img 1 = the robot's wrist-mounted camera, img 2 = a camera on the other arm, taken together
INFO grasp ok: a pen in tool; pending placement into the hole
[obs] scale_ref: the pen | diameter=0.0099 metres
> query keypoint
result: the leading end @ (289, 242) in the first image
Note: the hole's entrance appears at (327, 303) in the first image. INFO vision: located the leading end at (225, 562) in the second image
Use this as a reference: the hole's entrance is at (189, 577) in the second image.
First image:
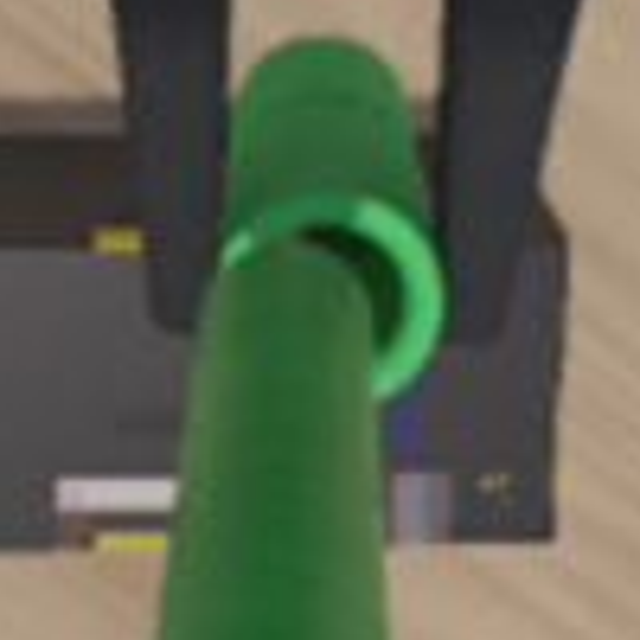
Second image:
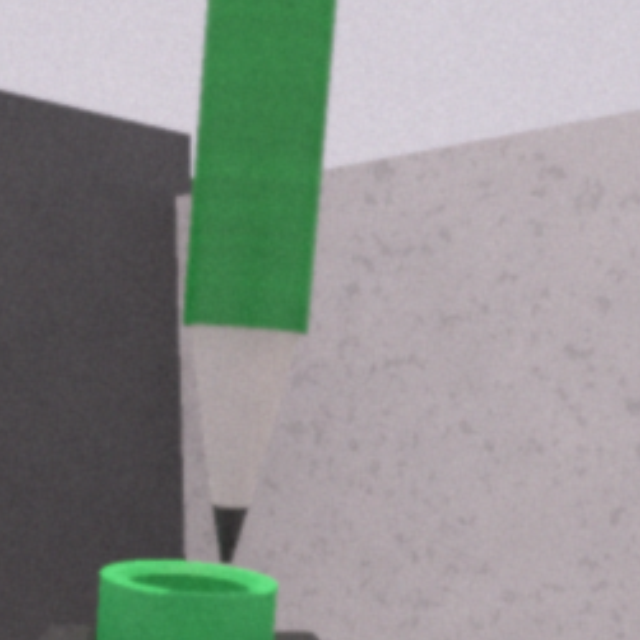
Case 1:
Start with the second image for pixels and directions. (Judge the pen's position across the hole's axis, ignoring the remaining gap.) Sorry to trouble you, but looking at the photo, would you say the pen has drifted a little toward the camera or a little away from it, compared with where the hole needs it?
toward

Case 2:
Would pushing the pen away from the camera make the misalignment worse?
No

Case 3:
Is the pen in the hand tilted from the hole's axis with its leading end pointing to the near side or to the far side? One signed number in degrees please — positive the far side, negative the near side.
-0.2
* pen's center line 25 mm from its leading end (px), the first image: (284, 357)
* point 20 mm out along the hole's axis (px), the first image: (330, 397)
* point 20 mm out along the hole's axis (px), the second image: (206, 336)
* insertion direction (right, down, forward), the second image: [-0.07, 0.99, 0.11]
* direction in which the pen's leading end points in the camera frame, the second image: [-0.08, 0.99, 0.10]
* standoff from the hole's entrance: 0.0023 m
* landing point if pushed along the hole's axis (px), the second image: (223, 590)
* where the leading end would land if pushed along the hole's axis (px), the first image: (289, 233)
